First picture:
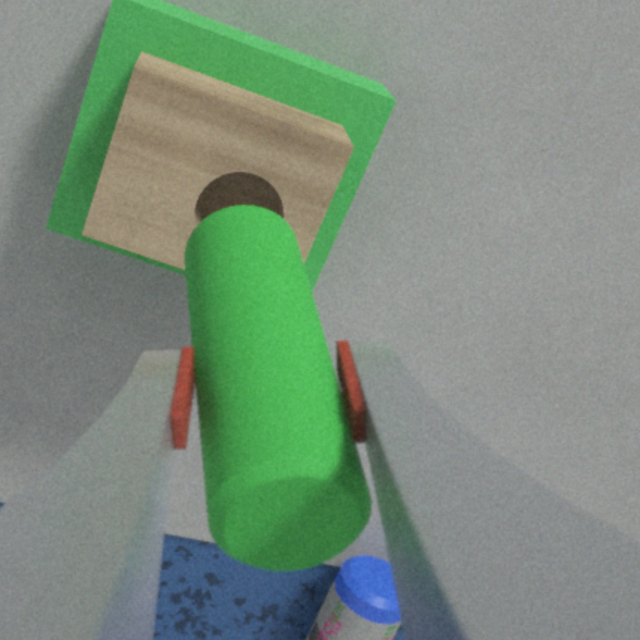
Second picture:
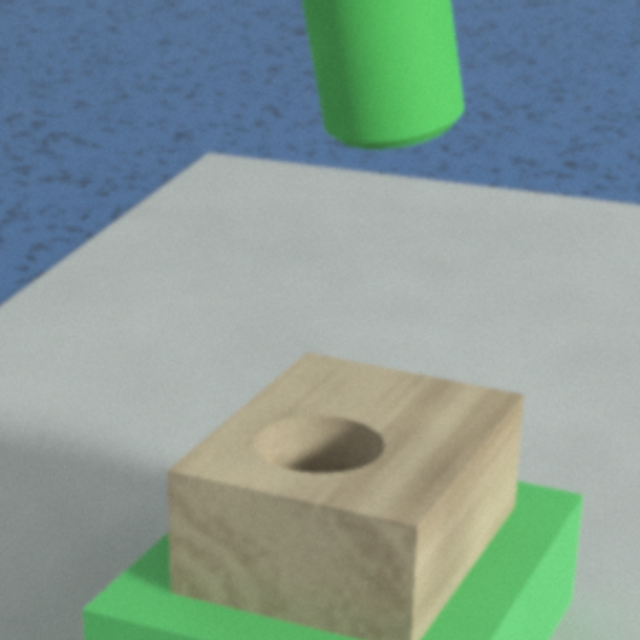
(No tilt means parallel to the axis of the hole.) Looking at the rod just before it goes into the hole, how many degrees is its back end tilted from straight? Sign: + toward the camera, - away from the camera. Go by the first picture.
-11°
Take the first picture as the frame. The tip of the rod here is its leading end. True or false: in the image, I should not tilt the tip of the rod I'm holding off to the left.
True
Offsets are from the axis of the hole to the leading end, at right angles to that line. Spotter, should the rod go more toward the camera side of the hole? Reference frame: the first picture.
No
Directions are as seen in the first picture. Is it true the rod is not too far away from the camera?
Yes
